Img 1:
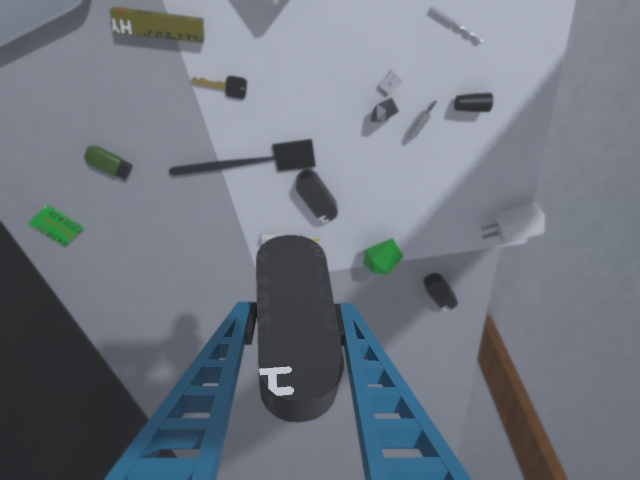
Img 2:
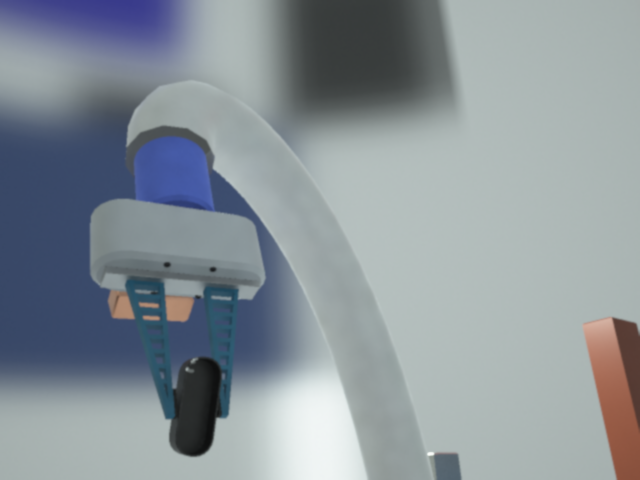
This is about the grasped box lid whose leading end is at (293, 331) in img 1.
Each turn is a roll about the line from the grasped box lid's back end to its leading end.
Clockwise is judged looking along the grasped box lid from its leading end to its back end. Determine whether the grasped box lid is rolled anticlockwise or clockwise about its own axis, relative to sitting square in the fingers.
Clockwise
